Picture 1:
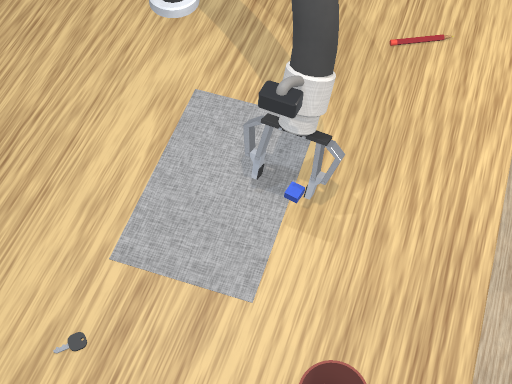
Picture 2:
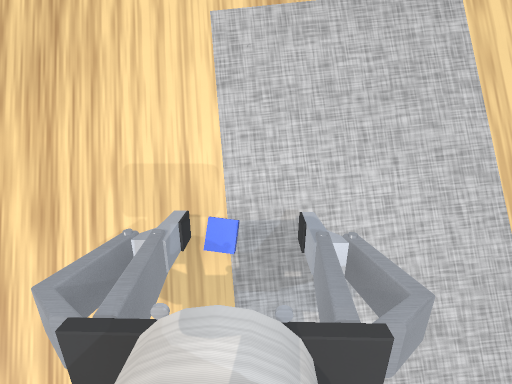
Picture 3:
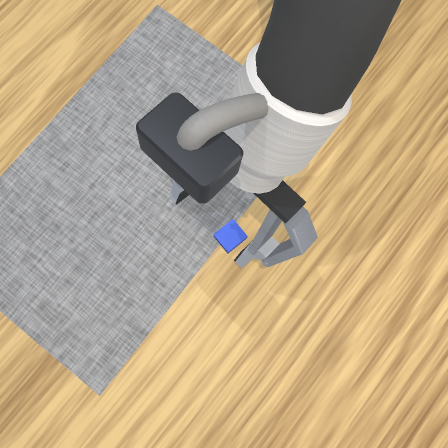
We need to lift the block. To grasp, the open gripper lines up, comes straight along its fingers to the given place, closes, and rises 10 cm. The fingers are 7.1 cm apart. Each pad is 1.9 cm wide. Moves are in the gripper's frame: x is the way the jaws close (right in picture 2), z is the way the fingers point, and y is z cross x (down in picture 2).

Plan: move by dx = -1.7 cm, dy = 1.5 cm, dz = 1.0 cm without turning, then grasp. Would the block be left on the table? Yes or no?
No

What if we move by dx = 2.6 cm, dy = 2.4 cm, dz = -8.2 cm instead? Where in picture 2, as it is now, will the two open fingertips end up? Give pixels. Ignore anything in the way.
(206, 379) and (396, 383)

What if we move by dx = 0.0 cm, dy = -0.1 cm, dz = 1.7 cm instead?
(196, 211) and (295, 213)

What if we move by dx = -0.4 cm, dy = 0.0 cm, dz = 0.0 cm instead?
(184, 223) and (292, 225)
